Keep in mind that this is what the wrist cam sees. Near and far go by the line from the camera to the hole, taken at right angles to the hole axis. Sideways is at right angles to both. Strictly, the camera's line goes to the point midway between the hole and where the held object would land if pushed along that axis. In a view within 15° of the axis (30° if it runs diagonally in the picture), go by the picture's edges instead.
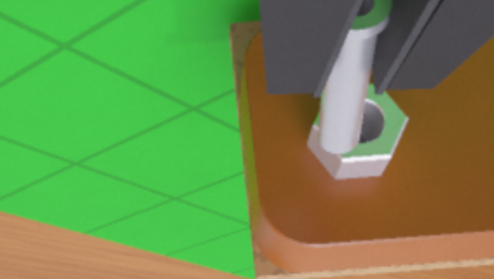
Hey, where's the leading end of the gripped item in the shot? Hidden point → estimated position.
(338, 136)
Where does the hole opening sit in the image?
(361, 120)
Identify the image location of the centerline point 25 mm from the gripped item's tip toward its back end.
(351, 40)
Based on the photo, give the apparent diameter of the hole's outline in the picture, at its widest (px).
48 px
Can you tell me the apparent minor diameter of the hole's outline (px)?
42 px
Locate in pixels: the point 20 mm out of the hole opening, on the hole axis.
(385, 66)
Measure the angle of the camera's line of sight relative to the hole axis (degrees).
29°
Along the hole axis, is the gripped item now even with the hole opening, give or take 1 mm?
no
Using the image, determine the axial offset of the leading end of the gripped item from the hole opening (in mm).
10 mm
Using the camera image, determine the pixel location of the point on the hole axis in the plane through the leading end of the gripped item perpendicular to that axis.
(372, 94)
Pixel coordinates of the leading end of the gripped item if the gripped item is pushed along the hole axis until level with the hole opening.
(328, 160)
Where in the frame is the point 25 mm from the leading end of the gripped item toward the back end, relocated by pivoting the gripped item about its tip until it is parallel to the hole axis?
(368, 61)
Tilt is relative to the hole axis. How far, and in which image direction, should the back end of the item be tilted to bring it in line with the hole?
8° to the right
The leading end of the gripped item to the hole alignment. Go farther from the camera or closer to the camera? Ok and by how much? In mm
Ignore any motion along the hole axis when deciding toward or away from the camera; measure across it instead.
farther, 10 mm
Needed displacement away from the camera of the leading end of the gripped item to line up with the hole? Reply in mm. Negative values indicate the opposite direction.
+10
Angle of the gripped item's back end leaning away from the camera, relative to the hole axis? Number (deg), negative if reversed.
+6
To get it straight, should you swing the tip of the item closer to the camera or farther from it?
farther
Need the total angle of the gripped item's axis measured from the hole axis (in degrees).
10°
